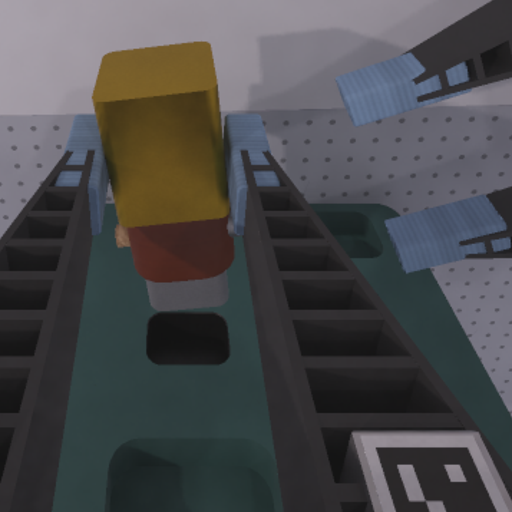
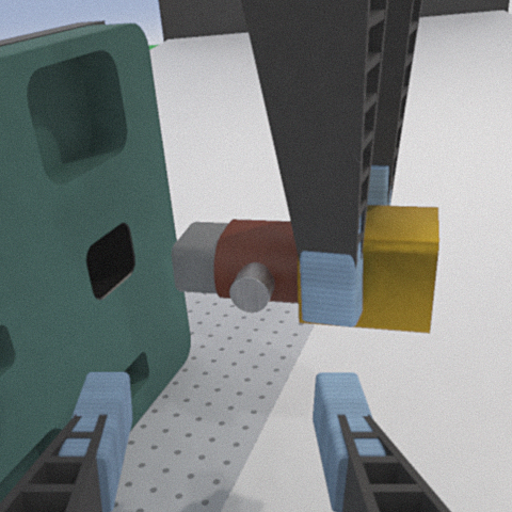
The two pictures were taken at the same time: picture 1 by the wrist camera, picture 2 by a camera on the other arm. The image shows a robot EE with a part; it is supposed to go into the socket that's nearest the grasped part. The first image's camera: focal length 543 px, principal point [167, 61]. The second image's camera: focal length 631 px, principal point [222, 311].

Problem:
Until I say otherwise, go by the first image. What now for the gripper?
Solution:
Swing the part's rear end 7 deg to the right, pivoting on its tip. Move the part 5 mm away from the viewer. Then slide it straight in.
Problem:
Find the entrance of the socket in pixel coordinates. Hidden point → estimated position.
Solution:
[187, 337]
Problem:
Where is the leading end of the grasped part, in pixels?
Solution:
[189, 288]
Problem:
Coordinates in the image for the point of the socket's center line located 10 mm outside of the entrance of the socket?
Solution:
[188, 318]
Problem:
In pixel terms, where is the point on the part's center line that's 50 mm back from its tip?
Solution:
[170, 166]
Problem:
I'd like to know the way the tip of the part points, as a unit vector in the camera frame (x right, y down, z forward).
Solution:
[0.13, 0.90, 0.42]
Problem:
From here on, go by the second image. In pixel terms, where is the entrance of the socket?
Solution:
[112, 260]
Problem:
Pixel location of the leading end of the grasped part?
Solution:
[185, 255]
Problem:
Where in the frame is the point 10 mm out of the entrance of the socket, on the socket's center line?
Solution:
[135, 262]
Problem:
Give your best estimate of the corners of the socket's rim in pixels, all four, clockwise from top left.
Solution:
[84, 251], [127, 219], [136, 268], [96, 304]
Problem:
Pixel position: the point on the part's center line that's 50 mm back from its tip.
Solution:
[330, 263]
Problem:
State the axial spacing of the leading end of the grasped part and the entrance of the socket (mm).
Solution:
31 mm
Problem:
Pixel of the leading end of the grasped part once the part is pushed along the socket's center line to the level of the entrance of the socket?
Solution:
[110, 248]
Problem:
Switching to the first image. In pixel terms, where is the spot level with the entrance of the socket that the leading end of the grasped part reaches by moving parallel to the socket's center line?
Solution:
[187, 349]
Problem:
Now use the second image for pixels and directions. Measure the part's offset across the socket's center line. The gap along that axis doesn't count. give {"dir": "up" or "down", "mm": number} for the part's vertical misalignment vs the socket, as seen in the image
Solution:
{"dir": "up", "mm": 4}
